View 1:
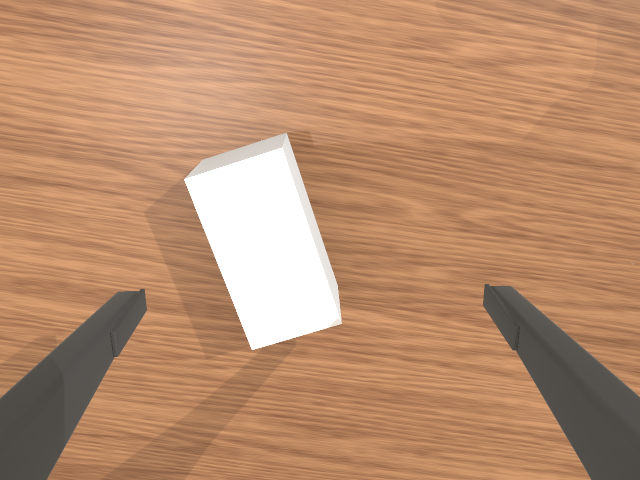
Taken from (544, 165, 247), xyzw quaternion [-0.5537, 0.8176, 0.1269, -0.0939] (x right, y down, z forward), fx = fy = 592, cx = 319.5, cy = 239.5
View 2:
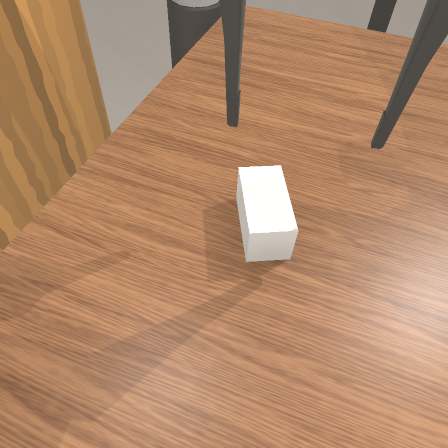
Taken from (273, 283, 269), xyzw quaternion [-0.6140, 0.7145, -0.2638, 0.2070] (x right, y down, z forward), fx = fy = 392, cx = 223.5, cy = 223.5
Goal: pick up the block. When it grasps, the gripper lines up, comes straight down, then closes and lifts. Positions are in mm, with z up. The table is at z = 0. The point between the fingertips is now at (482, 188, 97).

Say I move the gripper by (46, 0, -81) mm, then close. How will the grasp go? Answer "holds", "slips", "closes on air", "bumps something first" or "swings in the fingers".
closes on air

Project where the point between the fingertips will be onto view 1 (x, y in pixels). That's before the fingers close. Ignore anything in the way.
(268, 109)

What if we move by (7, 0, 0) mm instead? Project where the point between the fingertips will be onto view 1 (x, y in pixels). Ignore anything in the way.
(305, 274)

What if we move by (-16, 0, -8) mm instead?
(334, 331)

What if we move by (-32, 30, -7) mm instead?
(263, 409)

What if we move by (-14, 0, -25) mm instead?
(330, 302)

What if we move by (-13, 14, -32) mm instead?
(289, 306)

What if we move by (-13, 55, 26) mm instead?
(130, 458)

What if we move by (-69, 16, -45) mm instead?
(341, 416)

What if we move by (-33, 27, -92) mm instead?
(284, 298)
